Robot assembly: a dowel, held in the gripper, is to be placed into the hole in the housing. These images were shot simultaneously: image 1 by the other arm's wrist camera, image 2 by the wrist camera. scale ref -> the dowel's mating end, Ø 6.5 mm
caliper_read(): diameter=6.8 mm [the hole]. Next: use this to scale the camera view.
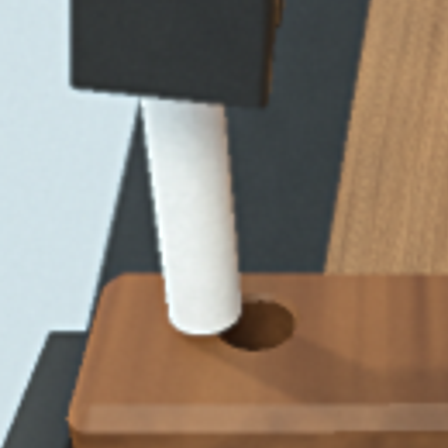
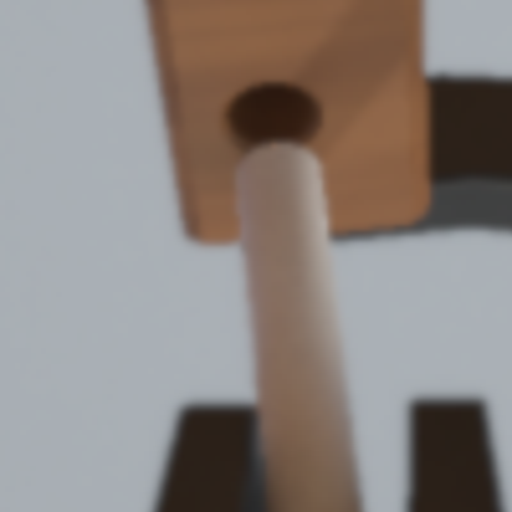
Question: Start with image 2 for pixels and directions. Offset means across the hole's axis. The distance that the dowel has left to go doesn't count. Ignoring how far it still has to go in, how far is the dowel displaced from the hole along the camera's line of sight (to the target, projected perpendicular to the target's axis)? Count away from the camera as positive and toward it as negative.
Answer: +4.6 mm
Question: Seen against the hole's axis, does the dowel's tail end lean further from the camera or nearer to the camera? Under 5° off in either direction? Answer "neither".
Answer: neither
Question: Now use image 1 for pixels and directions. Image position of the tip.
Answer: (206, 314)
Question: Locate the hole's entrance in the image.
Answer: (257, 320)
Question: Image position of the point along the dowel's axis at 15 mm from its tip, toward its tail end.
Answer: (191, 180)
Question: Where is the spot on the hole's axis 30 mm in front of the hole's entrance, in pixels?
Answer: (234, 33)
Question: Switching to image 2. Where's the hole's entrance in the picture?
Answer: (271, 119)
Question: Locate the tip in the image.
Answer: (277, 168)
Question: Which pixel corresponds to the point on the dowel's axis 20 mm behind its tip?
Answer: (300, 374)
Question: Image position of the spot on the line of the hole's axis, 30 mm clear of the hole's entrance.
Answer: (307, 442)
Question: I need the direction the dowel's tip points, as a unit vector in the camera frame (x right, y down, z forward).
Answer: [-0.14, -0.72, 0.68]
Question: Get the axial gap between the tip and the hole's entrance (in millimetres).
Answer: 0.9
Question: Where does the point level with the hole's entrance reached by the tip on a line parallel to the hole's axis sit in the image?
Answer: (276, 160)
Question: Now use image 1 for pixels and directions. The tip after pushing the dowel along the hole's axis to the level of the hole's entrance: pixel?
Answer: (206, 321)
